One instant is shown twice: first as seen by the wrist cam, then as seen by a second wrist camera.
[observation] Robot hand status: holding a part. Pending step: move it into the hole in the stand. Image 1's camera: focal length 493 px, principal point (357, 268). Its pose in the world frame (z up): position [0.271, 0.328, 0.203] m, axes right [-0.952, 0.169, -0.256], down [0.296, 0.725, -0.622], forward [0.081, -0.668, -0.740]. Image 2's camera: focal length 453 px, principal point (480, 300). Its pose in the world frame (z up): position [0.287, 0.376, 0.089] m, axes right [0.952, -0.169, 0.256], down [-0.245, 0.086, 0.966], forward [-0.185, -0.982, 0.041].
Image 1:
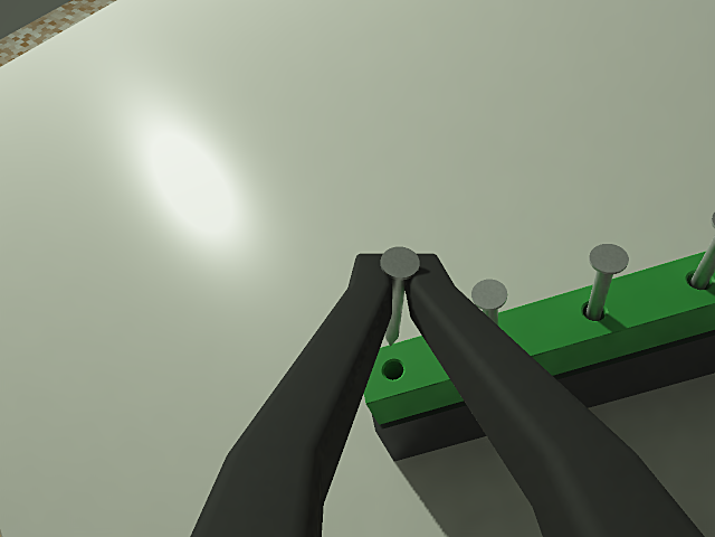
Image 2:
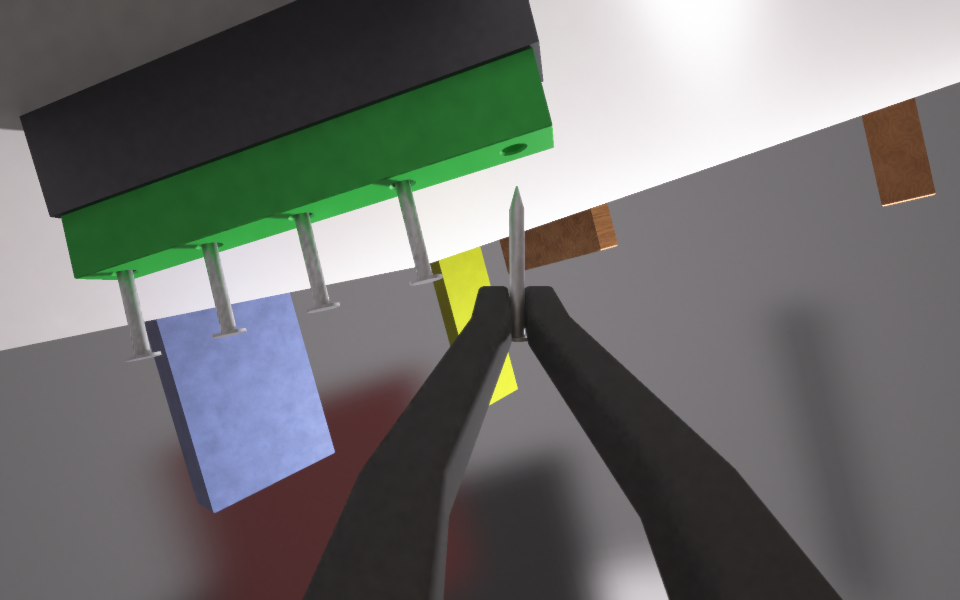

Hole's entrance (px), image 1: (393, 369)
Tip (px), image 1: (390, 345)
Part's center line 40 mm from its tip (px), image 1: (398, 274)
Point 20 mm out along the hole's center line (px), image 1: (381, 343)
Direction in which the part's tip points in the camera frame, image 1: [0.00, 0.59, 0.81]
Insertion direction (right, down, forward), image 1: [0.24, 0.57, 0.79]
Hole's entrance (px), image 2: (513, 149)
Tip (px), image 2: (516, 186)
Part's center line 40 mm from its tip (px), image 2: (517, 322)
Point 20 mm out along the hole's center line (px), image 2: (530, 217)
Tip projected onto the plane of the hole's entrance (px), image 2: (509, 156)
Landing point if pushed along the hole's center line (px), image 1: (395, 357)

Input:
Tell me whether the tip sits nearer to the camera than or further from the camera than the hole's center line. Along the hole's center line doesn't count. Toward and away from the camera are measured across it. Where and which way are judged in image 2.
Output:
Further

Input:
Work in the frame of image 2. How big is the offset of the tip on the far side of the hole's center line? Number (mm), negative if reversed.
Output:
4.4

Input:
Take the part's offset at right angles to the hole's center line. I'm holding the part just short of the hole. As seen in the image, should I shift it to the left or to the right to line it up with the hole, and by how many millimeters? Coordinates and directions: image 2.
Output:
To the right, 1.7 mm

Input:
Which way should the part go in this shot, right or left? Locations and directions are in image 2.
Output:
It should go right.

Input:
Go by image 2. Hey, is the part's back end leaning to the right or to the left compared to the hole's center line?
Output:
Left

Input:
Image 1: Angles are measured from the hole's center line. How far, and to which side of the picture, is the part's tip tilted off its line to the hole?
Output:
13° to the left

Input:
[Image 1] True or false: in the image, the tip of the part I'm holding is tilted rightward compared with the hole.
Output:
False

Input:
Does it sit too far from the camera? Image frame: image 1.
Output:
Yes.

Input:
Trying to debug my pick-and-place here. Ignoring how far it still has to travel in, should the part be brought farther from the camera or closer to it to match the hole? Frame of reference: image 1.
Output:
Closer
